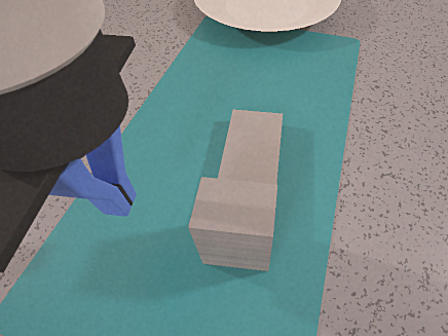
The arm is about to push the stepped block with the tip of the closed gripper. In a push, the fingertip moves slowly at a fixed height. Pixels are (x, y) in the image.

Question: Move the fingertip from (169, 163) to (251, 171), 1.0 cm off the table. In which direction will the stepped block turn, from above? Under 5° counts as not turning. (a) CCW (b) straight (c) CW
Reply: c

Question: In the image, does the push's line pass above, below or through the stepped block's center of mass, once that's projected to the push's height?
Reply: Above it

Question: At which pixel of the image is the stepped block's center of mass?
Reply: (244, 194)

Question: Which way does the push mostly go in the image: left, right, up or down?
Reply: right
